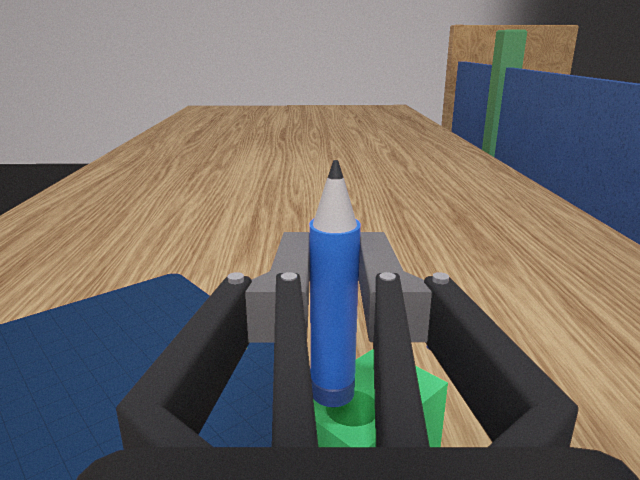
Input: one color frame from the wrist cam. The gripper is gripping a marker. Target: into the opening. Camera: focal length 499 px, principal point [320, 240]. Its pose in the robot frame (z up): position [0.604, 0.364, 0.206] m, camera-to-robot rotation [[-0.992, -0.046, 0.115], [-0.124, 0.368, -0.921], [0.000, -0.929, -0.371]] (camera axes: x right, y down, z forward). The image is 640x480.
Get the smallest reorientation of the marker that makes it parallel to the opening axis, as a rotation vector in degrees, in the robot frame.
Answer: [3, 0, 0]
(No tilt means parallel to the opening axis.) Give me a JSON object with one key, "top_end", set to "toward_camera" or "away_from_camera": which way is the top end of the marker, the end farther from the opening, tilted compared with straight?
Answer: {"top_end": "toward_camera"}
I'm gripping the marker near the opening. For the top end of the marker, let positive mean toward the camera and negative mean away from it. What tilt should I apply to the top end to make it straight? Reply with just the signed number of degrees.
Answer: -3
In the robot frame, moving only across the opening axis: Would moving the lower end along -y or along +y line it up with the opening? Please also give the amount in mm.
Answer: -y, 8.2 mm
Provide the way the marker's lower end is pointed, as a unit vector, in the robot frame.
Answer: [0.01, -0.05, -1.00]
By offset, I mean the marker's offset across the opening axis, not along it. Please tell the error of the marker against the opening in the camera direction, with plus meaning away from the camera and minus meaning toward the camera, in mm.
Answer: -7.7 mm
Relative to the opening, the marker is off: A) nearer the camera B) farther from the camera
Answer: A
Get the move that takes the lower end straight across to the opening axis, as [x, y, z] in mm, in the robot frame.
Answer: [-7.8, -8.2, 0.0]
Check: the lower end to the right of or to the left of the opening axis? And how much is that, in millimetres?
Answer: Left, 8.3 mm
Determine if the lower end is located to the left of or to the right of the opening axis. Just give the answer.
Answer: Left
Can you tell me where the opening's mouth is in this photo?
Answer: [352, 405]
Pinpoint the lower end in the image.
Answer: [332, 393]
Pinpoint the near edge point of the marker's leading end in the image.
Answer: [332, 407]
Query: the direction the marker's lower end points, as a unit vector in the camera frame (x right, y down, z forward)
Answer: [0.00, 0.91, 0.42]
